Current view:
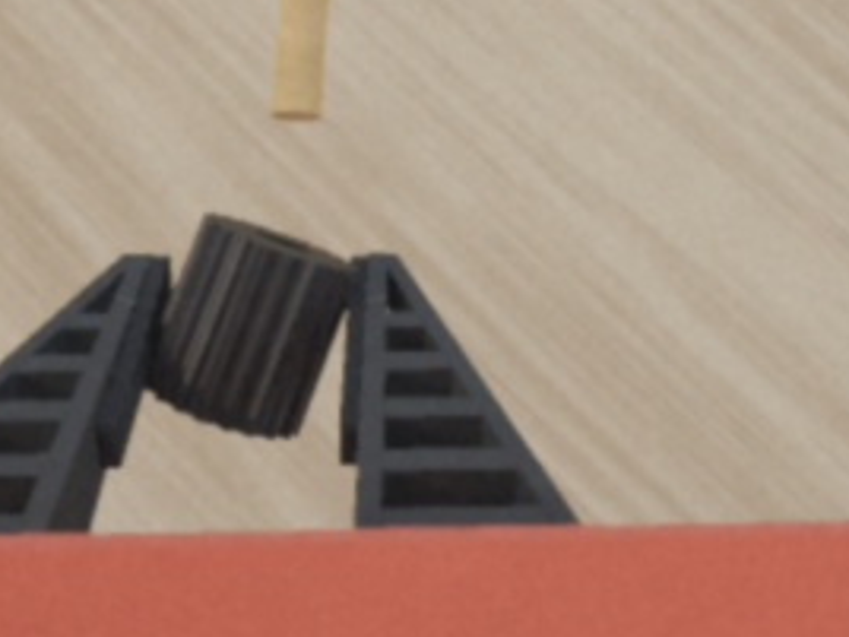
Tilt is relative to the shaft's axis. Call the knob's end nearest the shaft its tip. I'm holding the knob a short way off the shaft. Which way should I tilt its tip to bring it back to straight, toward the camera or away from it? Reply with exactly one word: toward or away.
away
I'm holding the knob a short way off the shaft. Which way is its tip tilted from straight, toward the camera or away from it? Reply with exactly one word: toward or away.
toward
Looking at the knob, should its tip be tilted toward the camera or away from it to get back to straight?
away
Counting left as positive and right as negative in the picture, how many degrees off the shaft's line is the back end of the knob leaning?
17.5°
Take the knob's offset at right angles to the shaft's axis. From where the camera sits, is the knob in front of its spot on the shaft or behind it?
in front
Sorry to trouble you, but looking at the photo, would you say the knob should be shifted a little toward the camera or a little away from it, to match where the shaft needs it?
away
